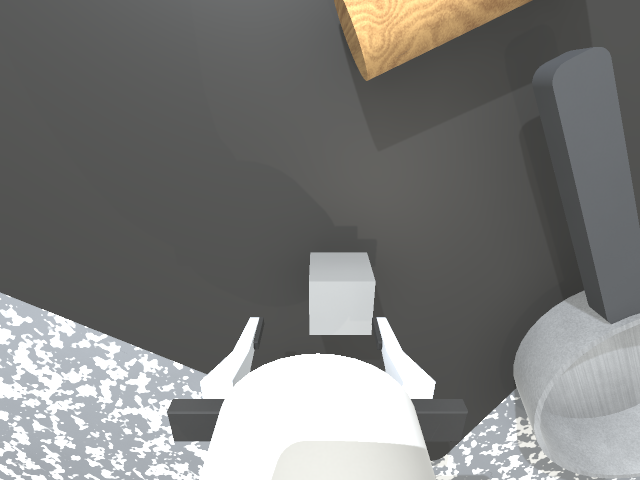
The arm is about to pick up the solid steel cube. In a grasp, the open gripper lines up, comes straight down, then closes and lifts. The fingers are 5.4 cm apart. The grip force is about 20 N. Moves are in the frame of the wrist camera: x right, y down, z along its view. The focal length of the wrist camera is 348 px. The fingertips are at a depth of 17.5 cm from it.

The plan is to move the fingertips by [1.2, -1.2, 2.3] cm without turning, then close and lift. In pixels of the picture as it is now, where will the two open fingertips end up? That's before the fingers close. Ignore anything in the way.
[291, 290] and [386, 290]

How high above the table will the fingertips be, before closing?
1.4 cm

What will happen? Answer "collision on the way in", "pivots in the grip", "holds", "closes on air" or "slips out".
holds

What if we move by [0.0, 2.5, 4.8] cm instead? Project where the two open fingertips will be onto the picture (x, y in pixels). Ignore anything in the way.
[276, 342] and [360, 342]
